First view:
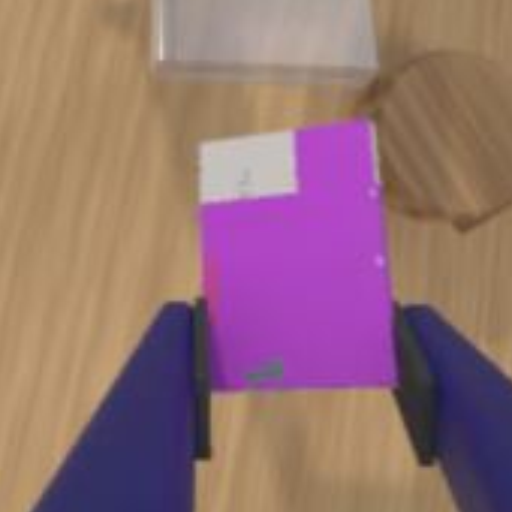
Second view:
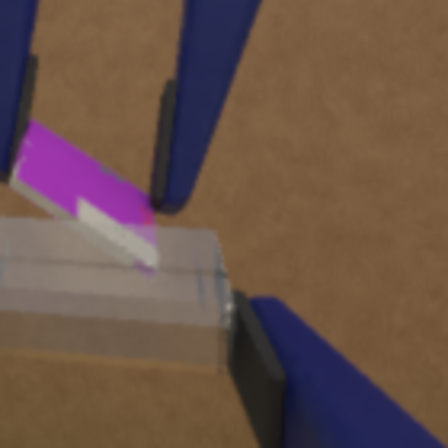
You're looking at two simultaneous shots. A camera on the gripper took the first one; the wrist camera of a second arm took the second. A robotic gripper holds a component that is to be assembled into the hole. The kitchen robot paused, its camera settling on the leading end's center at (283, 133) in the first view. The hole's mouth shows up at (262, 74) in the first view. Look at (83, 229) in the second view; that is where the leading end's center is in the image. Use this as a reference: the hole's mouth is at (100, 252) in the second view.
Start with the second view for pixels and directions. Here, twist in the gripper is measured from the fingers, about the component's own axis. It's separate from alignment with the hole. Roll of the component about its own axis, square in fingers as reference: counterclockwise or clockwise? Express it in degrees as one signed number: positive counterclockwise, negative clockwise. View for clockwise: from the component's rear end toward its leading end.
24
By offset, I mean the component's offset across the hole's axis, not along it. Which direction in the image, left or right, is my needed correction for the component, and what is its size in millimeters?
Right, 2.4 mm
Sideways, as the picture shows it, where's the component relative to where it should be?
Too far left
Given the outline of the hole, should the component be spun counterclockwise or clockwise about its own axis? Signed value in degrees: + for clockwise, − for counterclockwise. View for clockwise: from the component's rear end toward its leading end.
32
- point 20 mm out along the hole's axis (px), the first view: (270, 219)
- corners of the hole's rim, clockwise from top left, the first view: (173, 66), (355, 74), (349, 82), (171, 74)
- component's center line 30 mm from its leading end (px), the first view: (298, 372)
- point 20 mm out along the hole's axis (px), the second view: (101, 203)
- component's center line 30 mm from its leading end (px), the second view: (87, 165)
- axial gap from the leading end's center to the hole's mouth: 8.3 mm
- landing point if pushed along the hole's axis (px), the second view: (81, 250)
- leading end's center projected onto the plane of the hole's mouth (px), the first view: (280, 75)
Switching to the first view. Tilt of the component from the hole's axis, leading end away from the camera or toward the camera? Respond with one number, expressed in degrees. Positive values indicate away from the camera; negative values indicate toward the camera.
0
